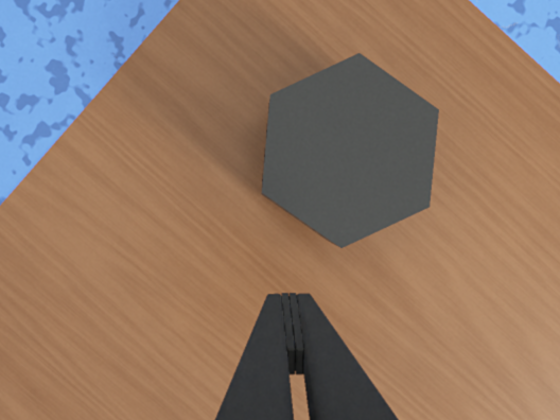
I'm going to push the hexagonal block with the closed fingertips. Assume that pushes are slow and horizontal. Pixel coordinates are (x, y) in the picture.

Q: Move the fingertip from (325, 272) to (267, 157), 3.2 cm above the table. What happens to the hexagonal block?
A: It slides, and turns clockwise by about 20° (seen from above).
